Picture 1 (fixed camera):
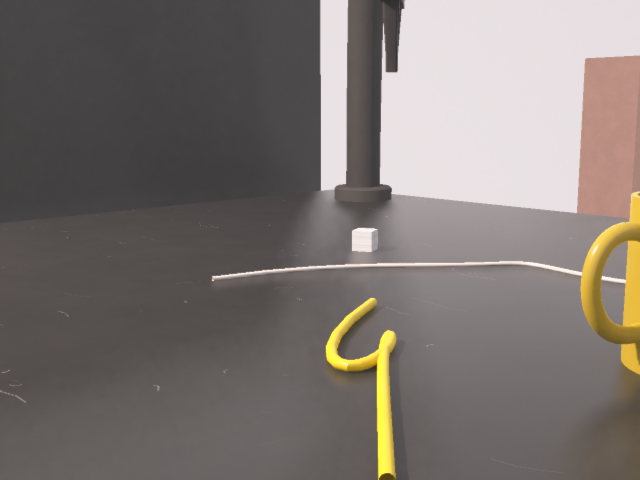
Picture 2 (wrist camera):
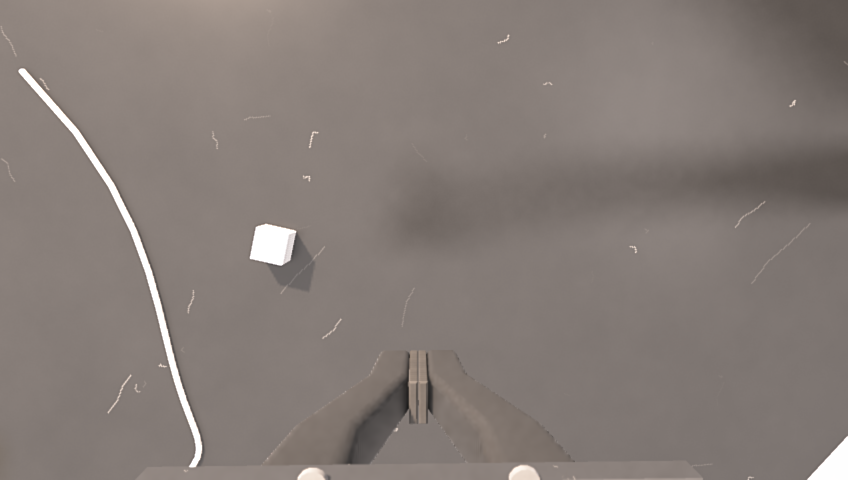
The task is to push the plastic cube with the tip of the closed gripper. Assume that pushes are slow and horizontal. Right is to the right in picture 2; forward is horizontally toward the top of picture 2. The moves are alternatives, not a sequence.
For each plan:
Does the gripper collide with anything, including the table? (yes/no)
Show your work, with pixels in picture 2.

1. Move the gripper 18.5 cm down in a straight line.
Path of the gripper's tip: [418, 368] to [417, 268]
Height above the table: 17.9 cm to -0.7 cm
After 17.9 cm, a finger hits the table at [420, 261].
Answer: yes

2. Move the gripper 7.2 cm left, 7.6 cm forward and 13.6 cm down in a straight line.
Path of the gripper's tip: [418, 368] to [292, 151]
Height above the table: 17.9 cm to 4.3 cm
Nothing is in the way.
Answer: no

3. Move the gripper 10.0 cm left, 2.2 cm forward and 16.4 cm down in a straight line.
Path of the gripper's tip: [418, 368] to [261, 240]
Height above the table: 17.9 cm to 1.4 cm
After 18.8 cm, a finger hits the plastic cube at [260, 233].
Answer: yes
